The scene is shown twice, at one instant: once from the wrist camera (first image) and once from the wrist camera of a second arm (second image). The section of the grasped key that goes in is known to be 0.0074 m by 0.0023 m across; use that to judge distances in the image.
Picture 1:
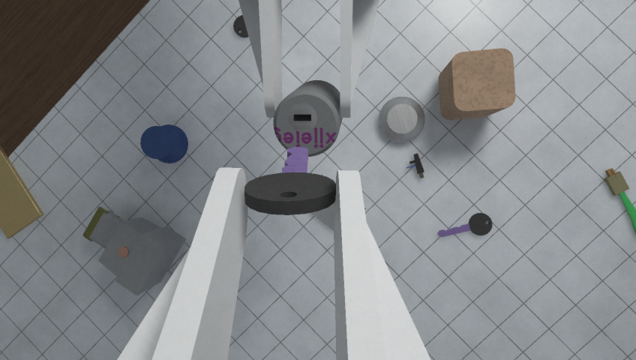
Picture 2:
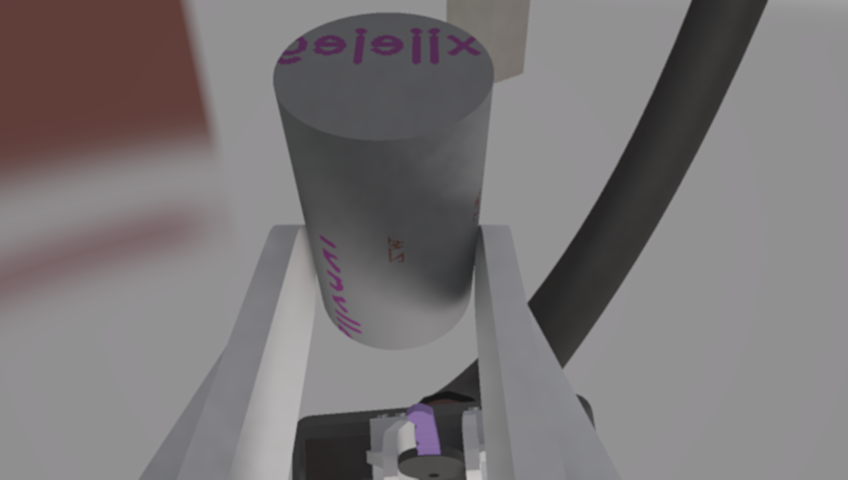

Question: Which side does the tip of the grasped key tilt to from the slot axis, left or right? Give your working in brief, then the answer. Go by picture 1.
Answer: Tip at (297, 150)
50 mm back along its center line: (288, 201)
If it were straight, that would be at (267, 201)
The difference has a component of 21.0 px right
At about 4.21 px/mm, that's 21.0 / 4.21 = 5.0 mm
Its tail end leans asin(5.0 / 50) = 6° that way, so its tip points left
=> left

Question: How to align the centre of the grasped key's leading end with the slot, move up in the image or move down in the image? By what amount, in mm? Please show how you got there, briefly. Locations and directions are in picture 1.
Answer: Tip at (297, 150), slot at (302, 117)
Gap along the axis ≈ 54.4 mm
Pushed straight in, it lands at (314, 121)
Its miss has a component of 3.7 px down in the image
Scale that way ≈ 2.17 px/mm
Offset = 3.7 / 2.17 = 1.7 mm
=> up, 1.7 mm

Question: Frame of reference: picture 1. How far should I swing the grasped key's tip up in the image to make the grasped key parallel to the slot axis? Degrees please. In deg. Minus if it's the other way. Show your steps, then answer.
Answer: Tip at (297, 150)
50 mm back along its center line: (288, 201)
If it were straight, that would be at (267, 201)
The difference has a component of 0.8 px up in the image
At about 4.0 px/mm, that's 0.8 / 4.0 = 0.2 mm
Its tail end leans asin(0.2 / 50) = 0° that way
=> 0

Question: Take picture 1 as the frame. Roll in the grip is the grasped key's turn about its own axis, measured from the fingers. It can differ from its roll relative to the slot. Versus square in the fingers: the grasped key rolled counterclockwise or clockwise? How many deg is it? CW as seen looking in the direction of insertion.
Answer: counterclockwise, 2 degrees
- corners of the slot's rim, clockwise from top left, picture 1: (293, 114), (311, 114), (311, 121), (293, 121)
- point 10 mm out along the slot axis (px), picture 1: (299, 121)
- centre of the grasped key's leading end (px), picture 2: (417, 407)
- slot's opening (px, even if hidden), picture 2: (389, 302)
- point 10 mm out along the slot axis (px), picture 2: (391, 327)
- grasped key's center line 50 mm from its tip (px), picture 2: (433, 470)
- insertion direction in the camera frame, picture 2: [0.00, -0.65, -0.76]
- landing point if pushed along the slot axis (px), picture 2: (415, 295)

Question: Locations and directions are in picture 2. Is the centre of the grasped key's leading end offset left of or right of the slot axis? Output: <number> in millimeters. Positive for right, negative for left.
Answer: 5.5
